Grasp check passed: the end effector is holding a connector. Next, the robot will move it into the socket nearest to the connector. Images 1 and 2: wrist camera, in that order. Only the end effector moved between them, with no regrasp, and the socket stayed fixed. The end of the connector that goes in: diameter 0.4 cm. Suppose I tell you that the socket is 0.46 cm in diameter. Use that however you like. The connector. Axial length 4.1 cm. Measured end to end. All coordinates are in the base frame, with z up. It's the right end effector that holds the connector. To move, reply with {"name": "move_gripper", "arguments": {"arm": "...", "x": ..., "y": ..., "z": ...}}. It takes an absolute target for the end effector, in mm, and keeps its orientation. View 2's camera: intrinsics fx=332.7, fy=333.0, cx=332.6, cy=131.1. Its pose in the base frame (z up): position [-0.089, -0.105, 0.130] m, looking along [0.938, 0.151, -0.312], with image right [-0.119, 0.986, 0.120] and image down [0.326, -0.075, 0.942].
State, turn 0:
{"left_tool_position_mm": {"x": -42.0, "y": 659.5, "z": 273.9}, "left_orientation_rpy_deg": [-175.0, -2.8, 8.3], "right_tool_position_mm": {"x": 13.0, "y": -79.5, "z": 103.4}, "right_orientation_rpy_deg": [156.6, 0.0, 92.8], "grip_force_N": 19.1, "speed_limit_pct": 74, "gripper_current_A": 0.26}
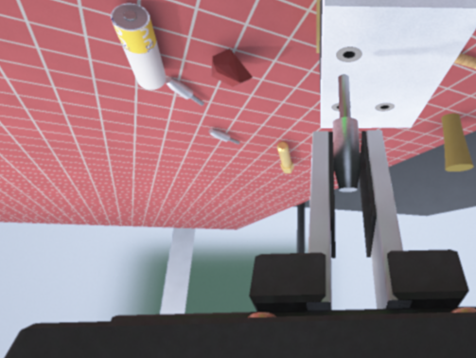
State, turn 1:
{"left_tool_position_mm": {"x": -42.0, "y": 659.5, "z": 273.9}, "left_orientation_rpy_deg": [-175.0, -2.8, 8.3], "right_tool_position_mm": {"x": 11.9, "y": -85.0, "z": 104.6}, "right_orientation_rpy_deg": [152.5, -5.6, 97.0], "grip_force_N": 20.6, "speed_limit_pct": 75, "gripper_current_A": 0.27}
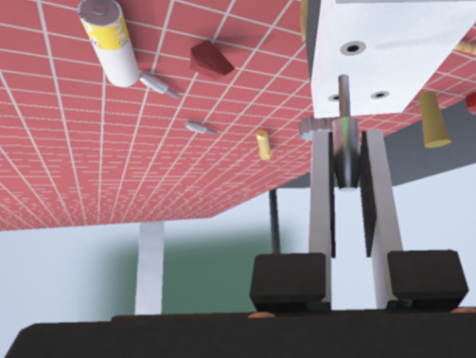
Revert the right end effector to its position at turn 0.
{"name": "move_gripper", "arguments": {"arm": "right", "x": 13.0, "y": -79.5, "z": 103.4}}

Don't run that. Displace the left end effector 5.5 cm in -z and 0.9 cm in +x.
{"name": "move_gripper", "arguments": {"arm": "left", "x": -33.0, "y": 659.5, "z": 218.9}}
